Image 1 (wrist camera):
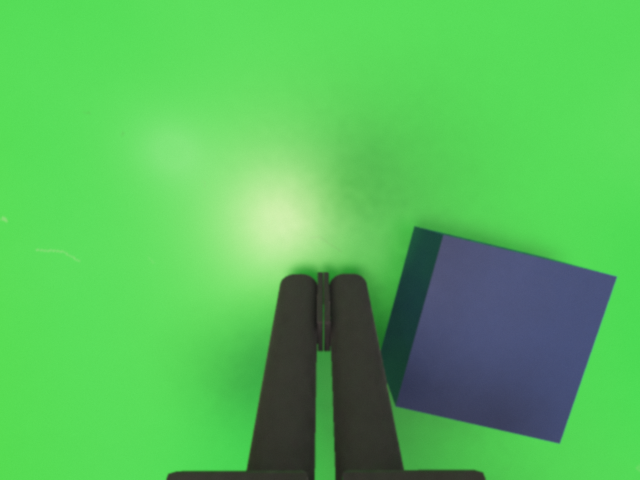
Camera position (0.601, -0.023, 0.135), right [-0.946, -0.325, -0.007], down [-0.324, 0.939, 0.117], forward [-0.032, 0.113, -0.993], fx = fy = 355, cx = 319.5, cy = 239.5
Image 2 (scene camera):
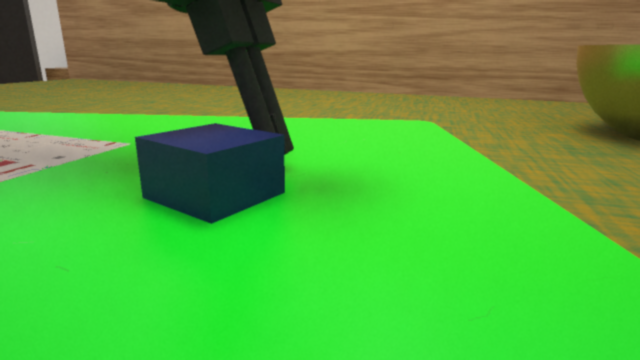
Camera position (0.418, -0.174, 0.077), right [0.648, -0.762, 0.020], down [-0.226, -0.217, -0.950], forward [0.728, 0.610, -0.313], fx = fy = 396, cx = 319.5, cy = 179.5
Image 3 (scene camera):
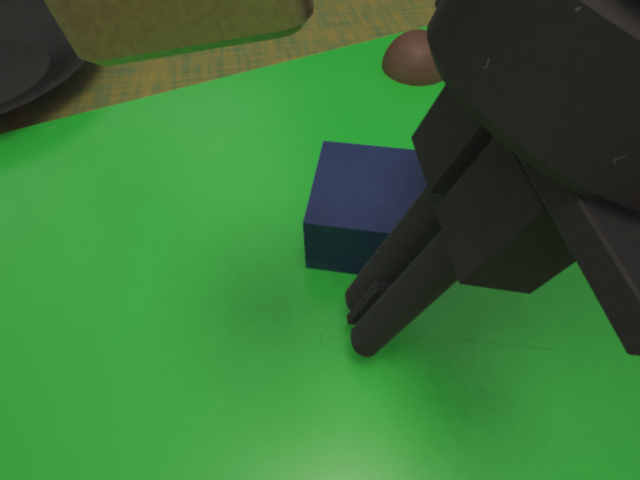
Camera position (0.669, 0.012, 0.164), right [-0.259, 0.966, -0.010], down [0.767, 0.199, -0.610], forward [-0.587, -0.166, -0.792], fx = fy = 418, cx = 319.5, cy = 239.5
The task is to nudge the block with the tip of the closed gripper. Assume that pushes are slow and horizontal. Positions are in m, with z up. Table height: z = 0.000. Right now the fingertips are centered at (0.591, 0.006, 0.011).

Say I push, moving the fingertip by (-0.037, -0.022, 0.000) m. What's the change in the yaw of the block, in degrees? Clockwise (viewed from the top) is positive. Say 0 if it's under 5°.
25
